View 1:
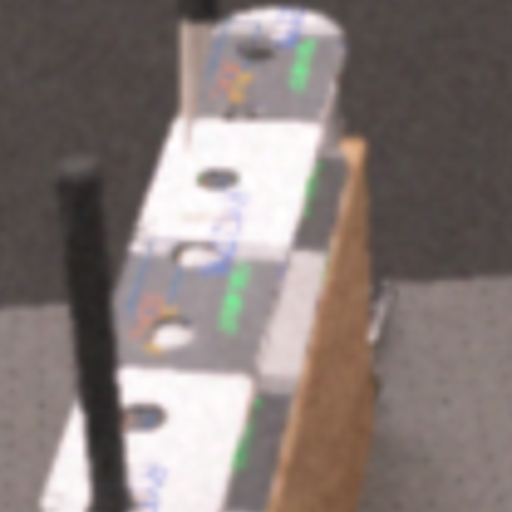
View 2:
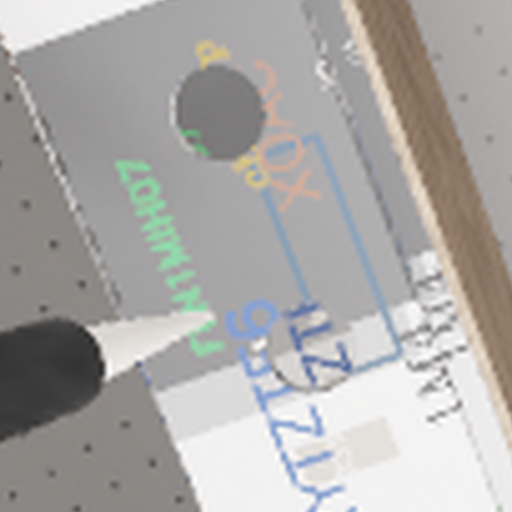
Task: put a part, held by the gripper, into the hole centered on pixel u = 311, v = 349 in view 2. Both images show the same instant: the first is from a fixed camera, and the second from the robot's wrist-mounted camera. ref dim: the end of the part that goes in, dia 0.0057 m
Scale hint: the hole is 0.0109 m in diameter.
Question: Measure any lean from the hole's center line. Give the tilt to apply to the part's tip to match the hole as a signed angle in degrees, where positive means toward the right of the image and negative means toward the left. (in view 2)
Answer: -10°
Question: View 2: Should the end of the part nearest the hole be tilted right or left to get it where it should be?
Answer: left
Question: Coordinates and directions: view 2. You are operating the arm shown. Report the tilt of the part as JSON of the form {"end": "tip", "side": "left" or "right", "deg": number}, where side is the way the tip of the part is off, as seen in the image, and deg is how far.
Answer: {"end": "tip", "side": "right", "deg": 10}
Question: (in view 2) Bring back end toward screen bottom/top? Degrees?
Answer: Toward screen bottom, 4°
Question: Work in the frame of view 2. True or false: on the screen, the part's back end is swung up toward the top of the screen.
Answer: True
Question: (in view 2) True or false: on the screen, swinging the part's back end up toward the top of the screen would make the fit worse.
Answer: True
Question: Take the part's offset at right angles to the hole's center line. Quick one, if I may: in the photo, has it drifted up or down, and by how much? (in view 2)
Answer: Up, 11 mm
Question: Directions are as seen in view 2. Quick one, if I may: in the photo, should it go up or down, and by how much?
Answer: Down, 11 mm
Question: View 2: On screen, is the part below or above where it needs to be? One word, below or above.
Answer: above
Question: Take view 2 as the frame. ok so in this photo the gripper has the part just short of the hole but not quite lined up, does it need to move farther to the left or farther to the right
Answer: farther to the right
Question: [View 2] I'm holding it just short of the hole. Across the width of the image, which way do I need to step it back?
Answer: To the right.
